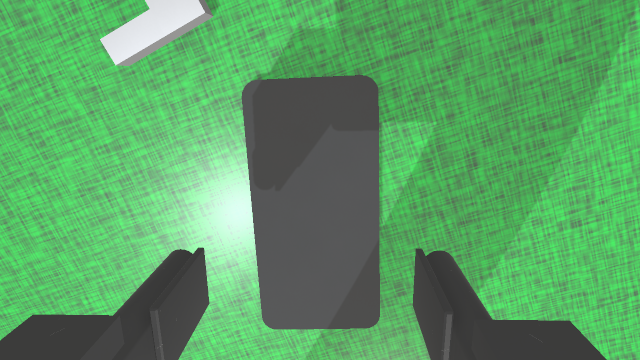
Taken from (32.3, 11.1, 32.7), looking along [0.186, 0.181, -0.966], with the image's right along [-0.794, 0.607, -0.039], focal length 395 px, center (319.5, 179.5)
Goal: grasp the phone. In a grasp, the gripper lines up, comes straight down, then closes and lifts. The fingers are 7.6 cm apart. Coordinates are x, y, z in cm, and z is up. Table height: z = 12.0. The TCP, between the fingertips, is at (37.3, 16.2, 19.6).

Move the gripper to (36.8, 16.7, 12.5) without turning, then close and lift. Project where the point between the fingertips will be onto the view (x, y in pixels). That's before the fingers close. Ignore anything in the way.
(330, 213)

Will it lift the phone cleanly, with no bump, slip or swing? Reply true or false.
false
